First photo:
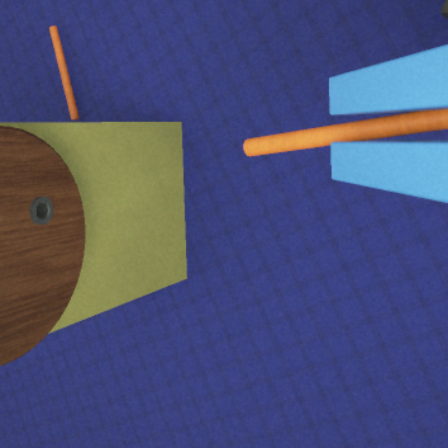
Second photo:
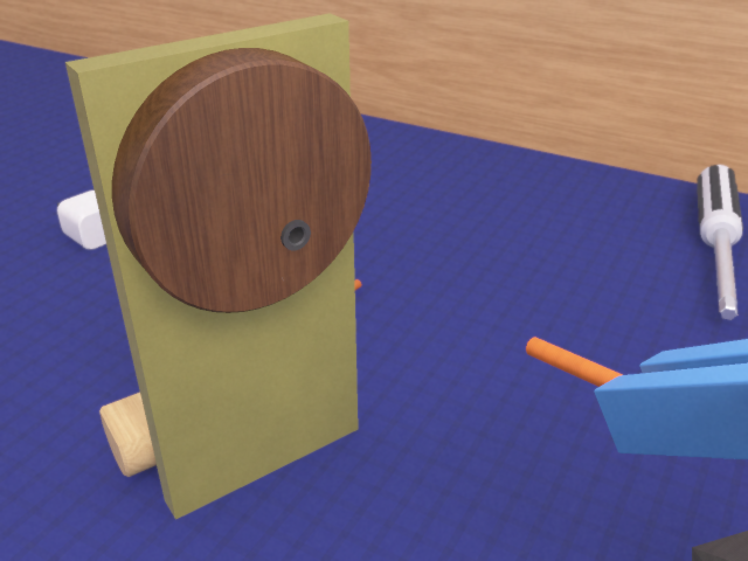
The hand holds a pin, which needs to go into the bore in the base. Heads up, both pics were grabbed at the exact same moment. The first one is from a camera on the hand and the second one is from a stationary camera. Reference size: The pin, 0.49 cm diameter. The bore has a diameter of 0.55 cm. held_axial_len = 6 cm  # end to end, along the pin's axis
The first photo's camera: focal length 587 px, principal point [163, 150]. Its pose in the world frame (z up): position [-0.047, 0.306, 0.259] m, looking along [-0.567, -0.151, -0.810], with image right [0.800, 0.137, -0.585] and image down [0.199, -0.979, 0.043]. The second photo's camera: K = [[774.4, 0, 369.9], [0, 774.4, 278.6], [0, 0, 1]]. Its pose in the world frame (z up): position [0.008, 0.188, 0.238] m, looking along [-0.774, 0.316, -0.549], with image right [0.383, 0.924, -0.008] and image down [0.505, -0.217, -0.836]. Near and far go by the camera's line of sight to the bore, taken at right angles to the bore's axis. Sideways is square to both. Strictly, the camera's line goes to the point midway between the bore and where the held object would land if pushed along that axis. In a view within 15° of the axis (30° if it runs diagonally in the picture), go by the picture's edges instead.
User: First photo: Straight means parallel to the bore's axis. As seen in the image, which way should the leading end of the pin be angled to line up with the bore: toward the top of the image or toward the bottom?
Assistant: top
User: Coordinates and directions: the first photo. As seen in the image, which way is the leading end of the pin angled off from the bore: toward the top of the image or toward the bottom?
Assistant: bottom
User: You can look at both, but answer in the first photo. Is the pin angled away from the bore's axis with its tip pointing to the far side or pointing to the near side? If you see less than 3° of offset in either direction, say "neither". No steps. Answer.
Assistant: far side
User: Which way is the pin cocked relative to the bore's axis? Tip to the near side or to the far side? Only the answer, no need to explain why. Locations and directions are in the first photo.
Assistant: far side
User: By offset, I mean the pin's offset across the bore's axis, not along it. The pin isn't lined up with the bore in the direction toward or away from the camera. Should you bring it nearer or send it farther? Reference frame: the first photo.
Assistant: Farther
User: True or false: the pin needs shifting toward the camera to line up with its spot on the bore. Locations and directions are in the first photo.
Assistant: False
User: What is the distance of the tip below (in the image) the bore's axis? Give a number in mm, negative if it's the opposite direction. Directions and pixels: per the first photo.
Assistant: -21
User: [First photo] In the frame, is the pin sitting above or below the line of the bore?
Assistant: Above
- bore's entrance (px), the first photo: [43, 210]
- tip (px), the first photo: [247, 147]
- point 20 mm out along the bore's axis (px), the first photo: [84, 213]
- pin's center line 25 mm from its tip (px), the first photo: [330, 135]
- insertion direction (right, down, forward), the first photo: [-0.81, 0.01, 0.59]
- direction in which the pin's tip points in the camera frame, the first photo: [-0.72, 0.12, 0.69]
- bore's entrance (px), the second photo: [297, 236]
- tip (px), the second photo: [530, 345]
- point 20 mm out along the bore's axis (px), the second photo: [331, 263]
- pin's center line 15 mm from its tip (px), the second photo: [580, 367]
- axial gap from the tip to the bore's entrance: 82 mm
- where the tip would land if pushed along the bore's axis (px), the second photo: [352, 218]
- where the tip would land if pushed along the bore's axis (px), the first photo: [42, 151]
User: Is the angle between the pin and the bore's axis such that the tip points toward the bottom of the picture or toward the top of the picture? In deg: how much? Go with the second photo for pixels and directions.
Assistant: down, 10°
